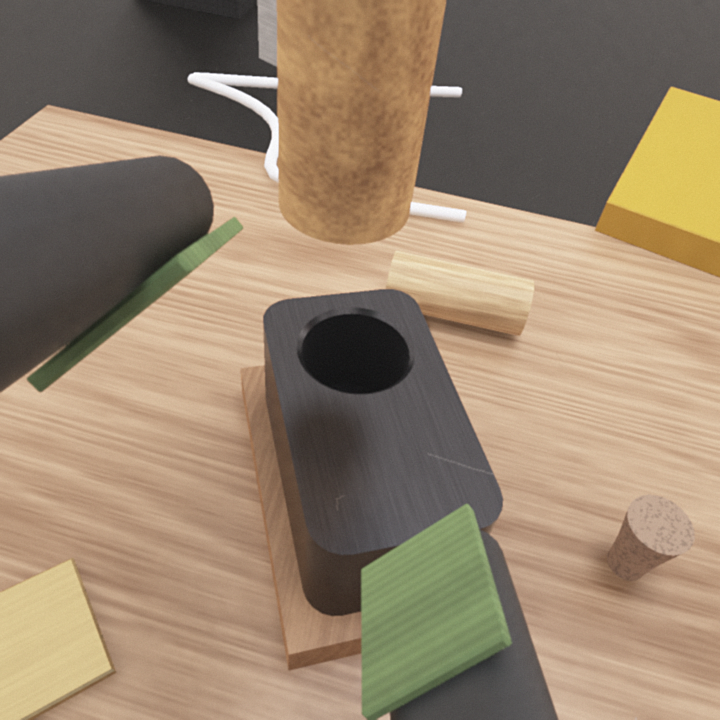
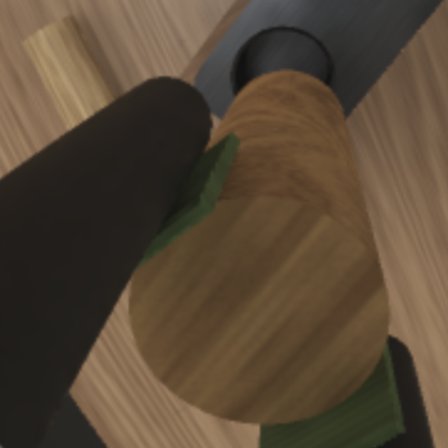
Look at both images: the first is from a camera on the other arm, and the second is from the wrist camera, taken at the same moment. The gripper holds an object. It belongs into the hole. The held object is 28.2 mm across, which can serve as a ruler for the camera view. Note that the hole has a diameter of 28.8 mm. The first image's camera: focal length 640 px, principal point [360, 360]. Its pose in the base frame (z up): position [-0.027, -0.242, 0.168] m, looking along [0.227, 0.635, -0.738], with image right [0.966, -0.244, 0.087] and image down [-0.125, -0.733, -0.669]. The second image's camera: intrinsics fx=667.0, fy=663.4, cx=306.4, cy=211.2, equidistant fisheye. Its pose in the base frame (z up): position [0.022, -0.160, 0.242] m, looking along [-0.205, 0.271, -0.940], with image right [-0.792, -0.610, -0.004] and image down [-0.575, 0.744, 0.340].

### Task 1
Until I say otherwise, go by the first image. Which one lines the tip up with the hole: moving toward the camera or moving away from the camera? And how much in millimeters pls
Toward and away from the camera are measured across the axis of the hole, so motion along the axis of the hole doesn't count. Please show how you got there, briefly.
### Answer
Tip at [344, 203], hole at [356, 348]
Gap along the axis ≈ 42.9 mm
Pushed straight in, it lands at [333, 341]
Its miss has a component of 4.0 px away from the camera
Scale that way ≈ 2.75 px/mm
Offset = 4.0 / 2.75 = 1.5 mm
Final answer: toward, 1.5 mm
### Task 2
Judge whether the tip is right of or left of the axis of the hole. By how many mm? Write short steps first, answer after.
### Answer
Tip at [344, 203], hole at [356, 348]
Gap along the axis ≈ 42.9 mm
Pushed straight in, it lands at [333, 341]
Its miss has a component of 23.5 px left
Scale that way ≈ 3.8 px/mm
Offset = 23.5 / 3.8 = 6.2 mm
Final answer: left, 6.2 mm
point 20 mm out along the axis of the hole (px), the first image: [363, 291]
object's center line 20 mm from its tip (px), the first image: [351, 115]
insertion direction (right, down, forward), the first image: [-0.09, 0.67, 0.74]
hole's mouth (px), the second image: [282, 78]
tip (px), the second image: [286, 129]
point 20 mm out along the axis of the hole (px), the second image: [280, 89]
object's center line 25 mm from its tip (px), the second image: [281, 156]
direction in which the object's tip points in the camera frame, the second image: [0.00, -0.34, 0.94]
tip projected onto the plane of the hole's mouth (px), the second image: [290, 97]
